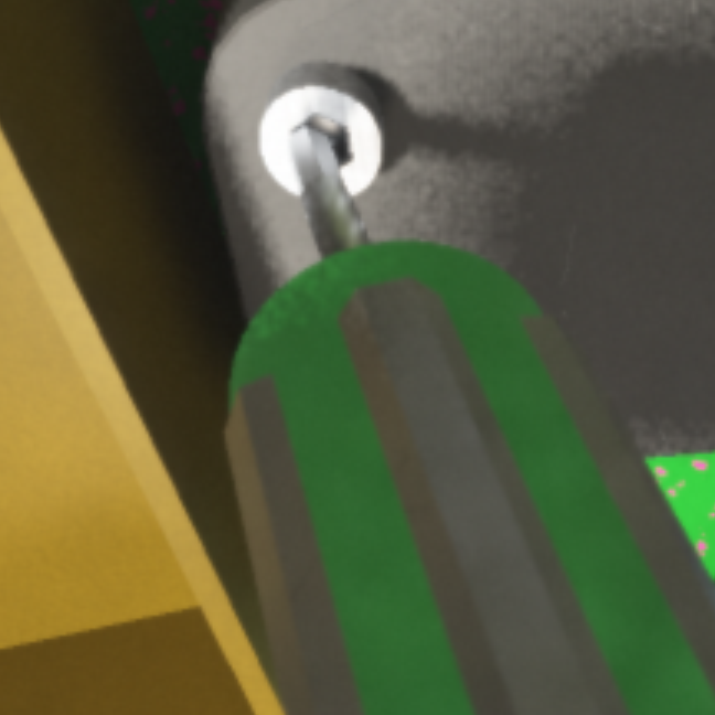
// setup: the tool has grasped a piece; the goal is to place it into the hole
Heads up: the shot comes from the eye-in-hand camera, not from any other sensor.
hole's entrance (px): (321, 145)
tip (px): (307, 147)
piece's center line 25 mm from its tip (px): (360, 288)
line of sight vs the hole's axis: 24°
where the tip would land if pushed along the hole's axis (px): (307, 145)

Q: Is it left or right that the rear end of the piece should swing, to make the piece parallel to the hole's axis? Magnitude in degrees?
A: 11° left

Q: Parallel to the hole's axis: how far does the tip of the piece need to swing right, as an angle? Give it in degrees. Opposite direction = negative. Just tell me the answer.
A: 11

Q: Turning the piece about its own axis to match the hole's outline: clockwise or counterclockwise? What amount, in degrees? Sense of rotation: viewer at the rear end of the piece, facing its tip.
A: 4° counterclockwise

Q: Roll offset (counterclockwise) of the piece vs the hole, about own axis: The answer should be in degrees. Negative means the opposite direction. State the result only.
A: -4
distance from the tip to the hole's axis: 1.2 mm
